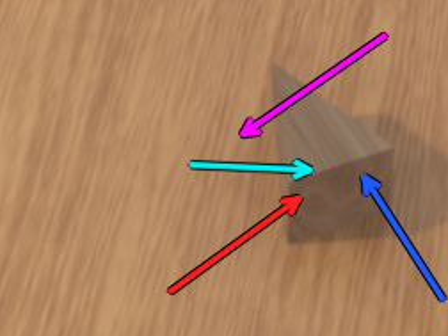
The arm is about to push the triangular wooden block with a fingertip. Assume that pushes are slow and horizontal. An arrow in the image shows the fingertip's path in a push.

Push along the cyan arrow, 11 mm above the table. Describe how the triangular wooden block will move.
It slides along with almost no turn.
